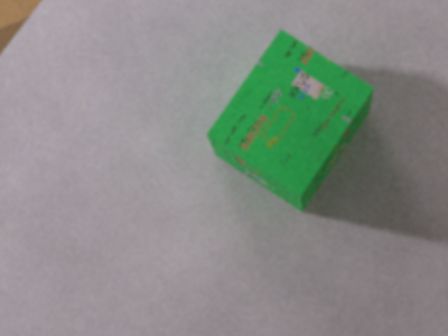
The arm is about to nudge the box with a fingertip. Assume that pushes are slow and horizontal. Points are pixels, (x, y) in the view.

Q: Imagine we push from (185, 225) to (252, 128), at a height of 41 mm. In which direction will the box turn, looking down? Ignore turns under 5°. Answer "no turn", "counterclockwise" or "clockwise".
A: clockwise
